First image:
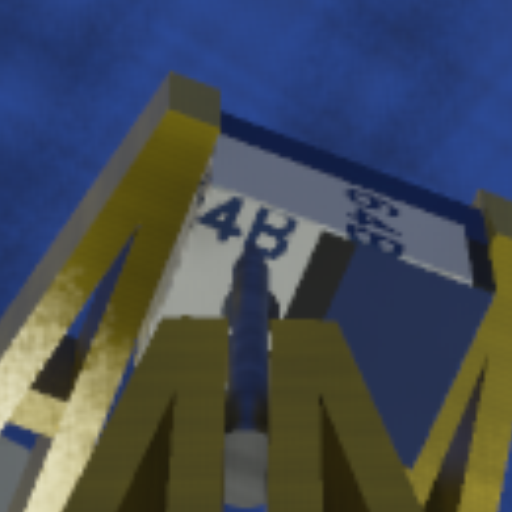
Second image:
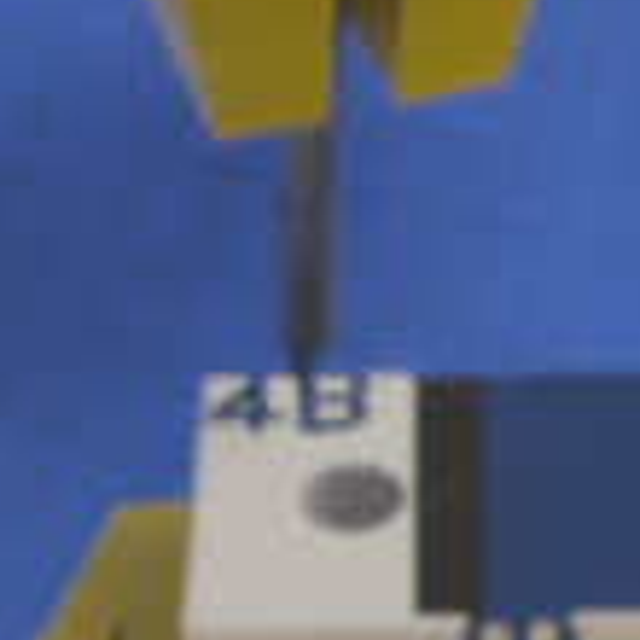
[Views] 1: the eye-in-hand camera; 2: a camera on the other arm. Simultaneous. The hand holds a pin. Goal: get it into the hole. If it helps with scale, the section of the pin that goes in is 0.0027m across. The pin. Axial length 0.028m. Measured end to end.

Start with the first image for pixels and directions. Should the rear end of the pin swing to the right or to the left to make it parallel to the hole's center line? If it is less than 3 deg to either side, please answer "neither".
neither

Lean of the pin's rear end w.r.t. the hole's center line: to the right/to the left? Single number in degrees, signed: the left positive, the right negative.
-1

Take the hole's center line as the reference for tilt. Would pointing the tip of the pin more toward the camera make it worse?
Yes

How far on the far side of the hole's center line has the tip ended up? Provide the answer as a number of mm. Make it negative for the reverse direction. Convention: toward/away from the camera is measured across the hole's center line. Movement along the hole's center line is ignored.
-6.2

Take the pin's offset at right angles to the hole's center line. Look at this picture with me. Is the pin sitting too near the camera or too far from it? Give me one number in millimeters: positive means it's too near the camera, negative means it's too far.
+6.2 mm
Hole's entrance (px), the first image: (250, 311)
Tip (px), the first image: (251, 242)
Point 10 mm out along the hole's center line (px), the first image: (247, 370)
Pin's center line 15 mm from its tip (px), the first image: (248, 354)
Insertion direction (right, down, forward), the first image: [0.03, -0.31, 0.95]
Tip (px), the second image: (302, 390)
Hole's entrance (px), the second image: (352, 497)
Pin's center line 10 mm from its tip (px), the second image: (306, 212)
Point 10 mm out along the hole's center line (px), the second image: (345, 300)
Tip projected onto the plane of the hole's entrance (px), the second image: (303, 413)
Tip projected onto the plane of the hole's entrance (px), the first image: (251, 236)

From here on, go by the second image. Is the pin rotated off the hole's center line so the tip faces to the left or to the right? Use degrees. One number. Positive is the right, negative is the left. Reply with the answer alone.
-3

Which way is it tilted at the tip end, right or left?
left
